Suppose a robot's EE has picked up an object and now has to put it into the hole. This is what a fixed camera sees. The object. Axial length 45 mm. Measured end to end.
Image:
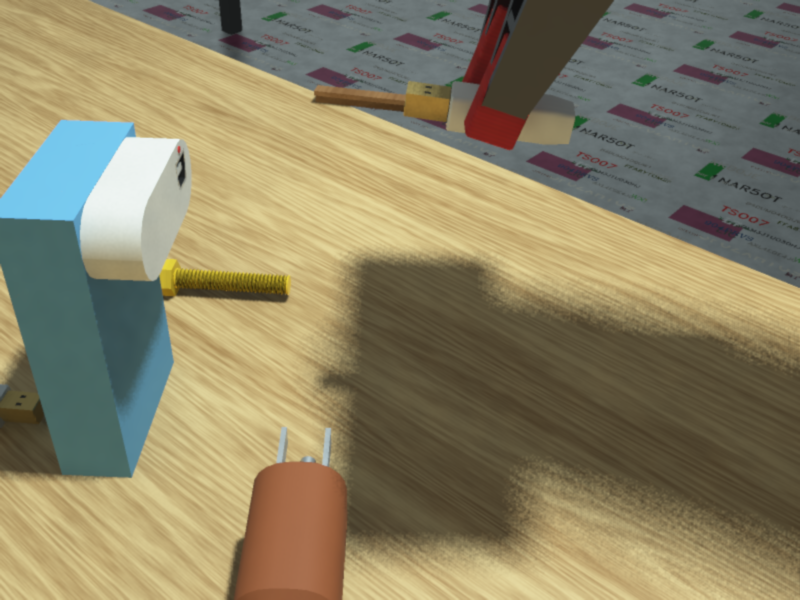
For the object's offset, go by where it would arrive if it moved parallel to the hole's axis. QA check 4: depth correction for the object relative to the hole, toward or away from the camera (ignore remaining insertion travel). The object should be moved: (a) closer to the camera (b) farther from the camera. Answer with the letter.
b
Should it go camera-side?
No.
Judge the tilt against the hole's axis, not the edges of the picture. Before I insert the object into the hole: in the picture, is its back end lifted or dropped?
Dropped
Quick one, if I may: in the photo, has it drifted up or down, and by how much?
Up, 22.0 mm
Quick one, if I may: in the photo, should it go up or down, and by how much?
Down, 22.0 mm
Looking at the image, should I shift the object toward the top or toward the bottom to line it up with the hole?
Shift it toward the bottom of the image.
